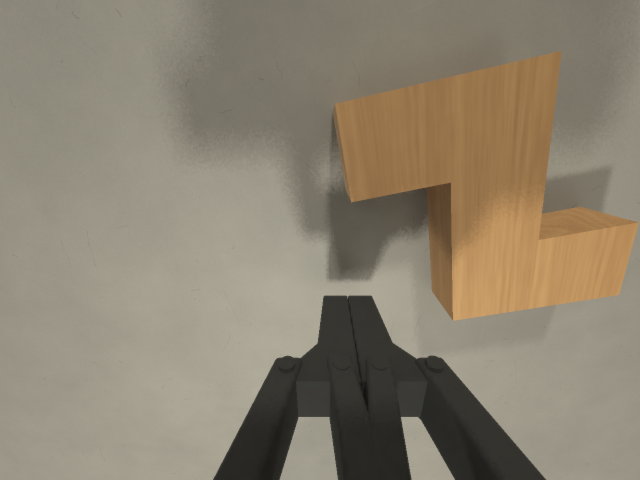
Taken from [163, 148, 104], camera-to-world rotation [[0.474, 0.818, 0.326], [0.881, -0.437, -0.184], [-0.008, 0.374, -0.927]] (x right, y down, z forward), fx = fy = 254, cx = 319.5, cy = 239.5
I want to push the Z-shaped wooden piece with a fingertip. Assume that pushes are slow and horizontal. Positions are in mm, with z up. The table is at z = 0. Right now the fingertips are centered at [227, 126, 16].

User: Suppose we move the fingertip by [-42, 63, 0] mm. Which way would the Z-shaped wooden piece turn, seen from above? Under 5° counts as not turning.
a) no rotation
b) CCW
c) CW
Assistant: c
